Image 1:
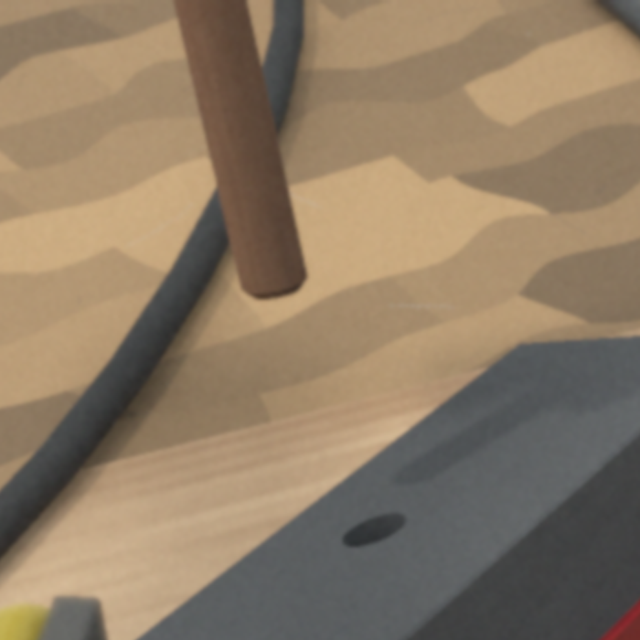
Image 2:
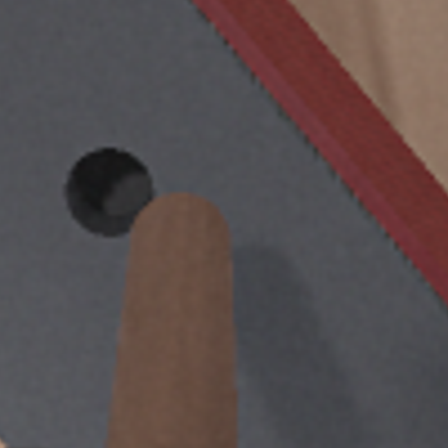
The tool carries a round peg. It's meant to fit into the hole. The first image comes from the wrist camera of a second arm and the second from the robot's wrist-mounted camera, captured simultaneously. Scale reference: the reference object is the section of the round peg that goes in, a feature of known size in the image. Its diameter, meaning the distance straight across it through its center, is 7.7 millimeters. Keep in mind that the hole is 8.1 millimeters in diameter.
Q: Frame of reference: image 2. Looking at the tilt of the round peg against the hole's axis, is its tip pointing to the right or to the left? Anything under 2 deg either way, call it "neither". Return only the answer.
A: neither
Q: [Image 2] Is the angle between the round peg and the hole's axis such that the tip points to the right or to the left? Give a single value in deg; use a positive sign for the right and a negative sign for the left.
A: 0
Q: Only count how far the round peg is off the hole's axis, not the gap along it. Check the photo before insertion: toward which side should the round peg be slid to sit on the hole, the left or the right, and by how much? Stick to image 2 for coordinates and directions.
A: The left, 7 mm
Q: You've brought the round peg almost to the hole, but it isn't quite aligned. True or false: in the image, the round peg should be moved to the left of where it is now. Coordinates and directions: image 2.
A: True
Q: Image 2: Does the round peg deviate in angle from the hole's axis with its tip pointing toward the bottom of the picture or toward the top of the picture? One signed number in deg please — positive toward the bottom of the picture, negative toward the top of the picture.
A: -9
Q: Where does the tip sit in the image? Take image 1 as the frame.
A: (277, 292)
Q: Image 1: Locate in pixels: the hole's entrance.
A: (374, 530)
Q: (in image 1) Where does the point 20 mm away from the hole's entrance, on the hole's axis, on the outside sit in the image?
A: (312, 375)
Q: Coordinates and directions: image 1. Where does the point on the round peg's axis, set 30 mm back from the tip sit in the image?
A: (215, 23)
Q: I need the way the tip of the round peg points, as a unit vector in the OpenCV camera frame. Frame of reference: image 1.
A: [0.14, 0.89, 0.43]
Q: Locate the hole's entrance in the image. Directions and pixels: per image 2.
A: (109, 192)
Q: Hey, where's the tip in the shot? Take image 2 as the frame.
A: (180, 237)
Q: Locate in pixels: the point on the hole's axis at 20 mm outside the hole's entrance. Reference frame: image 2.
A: (99, 222)
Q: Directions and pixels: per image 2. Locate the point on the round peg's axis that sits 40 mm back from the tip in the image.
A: (172, 437)
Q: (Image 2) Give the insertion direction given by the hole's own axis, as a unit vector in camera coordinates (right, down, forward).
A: [0.01, -0.27, 0.96]
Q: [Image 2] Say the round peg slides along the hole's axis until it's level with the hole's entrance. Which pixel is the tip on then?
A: (183, 192)
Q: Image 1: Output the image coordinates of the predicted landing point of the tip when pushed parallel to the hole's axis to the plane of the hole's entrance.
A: (365, 512)
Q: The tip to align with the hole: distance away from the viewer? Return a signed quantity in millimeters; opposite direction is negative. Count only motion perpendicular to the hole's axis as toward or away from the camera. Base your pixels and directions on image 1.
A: -7
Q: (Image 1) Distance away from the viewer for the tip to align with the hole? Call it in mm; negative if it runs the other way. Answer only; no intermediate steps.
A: -7
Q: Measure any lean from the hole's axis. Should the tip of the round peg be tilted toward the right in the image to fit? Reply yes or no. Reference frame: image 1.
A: yes
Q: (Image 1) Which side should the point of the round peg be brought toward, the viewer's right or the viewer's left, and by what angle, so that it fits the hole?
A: The viewer's right, 9°
